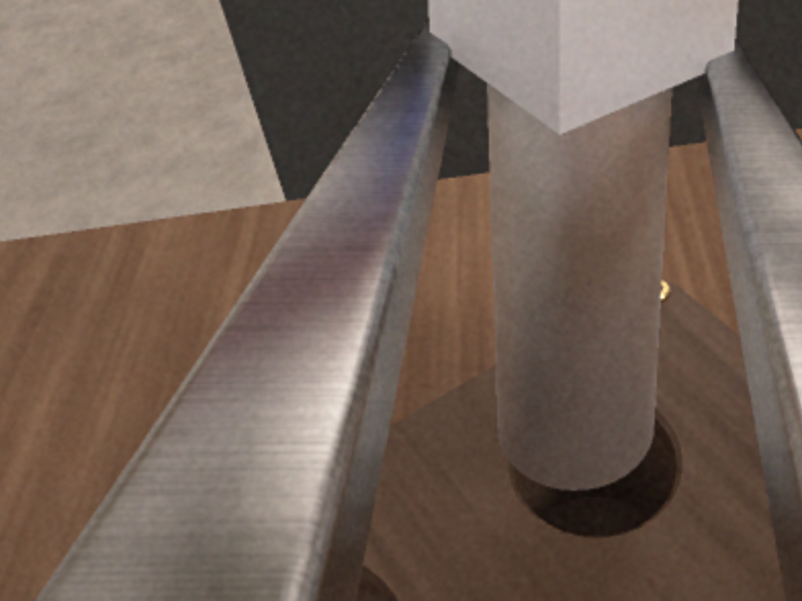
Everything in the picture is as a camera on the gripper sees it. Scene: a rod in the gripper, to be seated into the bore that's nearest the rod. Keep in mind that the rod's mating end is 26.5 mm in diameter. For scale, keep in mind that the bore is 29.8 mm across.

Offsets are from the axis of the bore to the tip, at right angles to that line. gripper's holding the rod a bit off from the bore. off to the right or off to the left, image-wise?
to the left
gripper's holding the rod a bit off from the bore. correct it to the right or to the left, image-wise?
to the right
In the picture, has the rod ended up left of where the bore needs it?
Yes
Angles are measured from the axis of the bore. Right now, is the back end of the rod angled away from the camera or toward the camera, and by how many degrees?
Away from the camera, 2 degrees
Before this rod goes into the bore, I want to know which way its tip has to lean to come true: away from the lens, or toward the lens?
Away from the lens
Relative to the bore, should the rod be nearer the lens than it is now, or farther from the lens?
Farther
